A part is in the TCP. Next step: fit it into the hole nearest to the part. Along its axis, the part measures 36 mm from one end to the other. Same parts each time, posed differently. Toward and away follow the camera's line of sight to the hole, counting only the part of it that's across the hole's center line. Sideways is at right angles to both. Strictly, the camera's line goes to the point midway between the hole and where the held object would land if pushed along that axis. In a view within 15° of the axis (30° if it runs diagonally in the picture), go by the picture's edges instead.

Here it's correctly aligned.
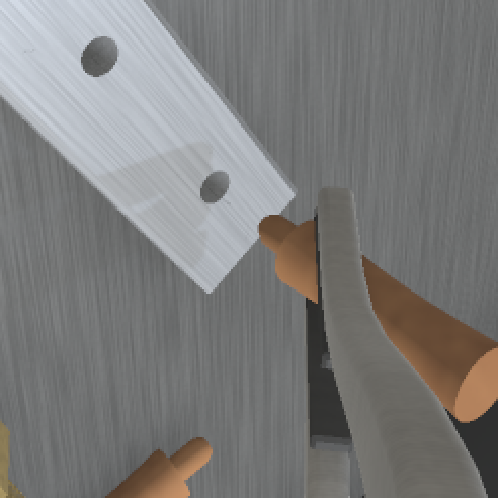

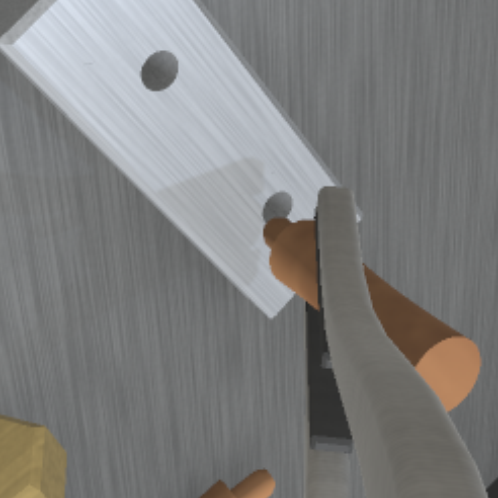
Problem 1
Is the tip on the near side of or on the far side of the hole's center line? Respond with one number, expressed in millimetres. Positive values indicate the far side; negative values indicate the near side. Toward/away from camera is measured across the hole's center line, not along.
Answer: -1.7

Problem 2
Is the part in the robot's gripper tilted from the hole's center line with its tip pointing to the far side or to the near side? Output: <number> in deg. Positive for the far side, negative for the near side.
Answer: +7

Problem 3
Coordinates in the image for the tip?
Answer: [273, 228]

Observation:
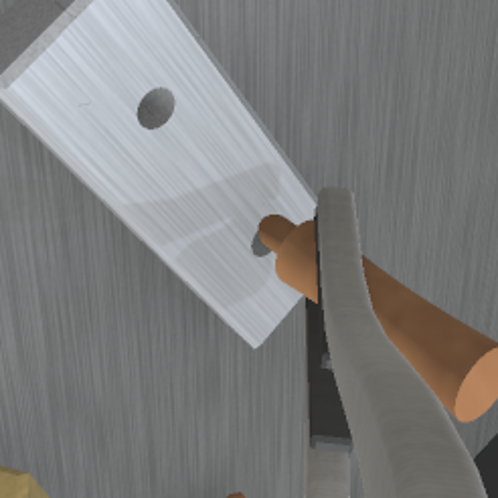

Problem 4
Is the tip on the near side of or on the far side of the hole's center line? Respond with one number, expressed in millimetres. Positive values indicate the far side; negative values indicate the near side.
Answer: -2.4

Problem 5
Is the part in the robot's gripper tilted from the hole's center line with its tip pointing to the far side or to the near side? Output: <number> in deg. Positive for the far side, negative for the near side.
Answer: 0

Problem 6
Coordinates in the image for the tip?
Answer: [266, 225]

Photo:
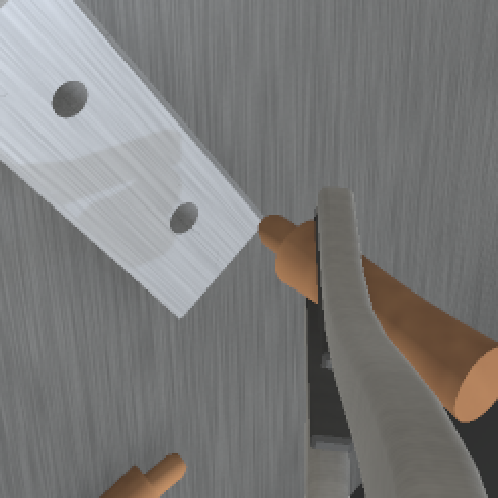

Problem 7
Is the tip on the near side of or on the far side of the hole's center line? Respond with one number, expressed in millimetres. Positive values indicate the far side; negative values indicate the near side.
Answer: -4.5

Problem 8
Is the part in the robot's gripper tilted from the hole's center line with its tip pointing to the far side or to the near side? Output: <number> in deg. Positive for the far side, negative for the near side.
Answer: 0

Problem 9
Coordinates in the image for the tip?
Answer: [266, 225]
